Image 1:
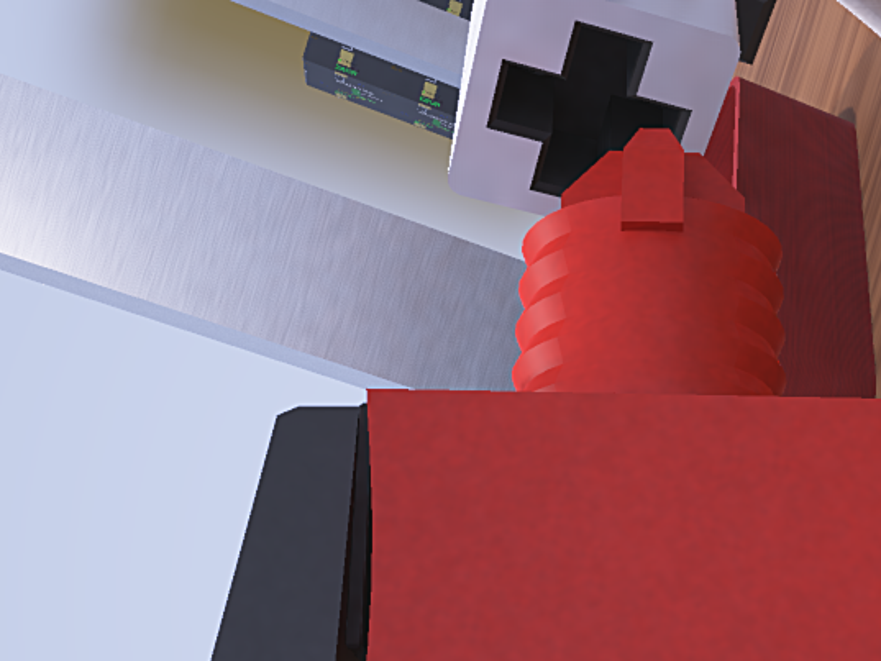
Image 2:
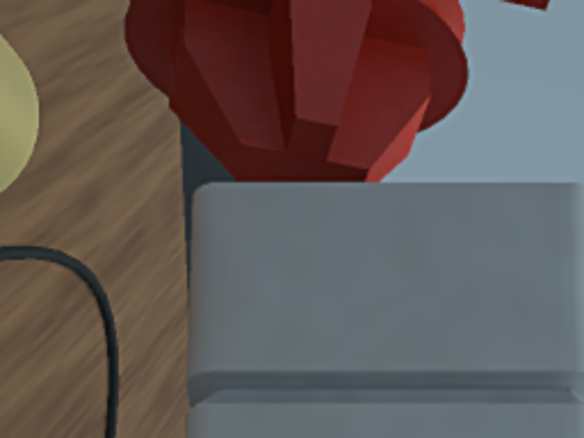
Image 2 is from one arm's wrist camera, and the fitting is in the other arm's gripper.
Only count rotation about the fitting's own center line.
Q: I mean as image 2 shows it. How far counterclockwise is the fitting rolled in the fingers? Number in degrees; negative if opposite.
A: 0
